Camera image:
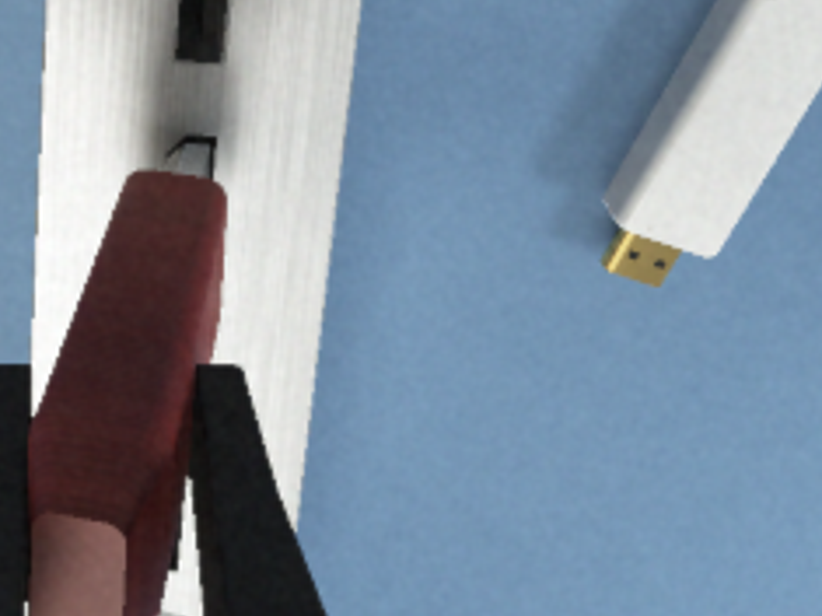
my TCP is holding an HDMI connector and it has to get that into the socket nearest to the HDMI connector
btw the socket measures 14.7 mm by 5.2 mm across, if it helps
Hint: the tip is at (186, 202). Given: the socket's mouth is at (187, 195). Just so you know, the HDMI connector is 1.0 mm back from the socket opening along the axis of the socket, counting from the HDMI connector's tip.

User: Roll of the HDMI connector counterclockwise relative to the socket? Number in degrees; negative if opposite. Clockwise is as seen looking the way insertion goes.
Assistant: 1
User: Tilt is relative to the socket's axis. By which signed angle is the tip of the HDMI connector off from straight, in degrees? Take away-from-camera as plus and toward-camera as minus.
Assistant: +6°
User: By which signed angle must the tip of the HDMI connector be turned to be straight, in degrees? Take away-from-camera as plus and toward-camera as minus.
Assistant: -6°
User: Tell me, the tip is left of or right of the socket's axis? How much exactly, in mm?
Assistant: 0.2 mm left
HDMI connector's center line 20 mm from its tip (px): (153, 318)
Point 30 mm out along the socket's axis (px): (216, 411)
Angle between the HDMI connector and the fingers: 14 degrees
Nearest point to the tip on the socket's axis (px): (188, 201)
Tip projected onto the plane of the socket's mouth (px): (185, 197)
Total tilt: 14 degrees
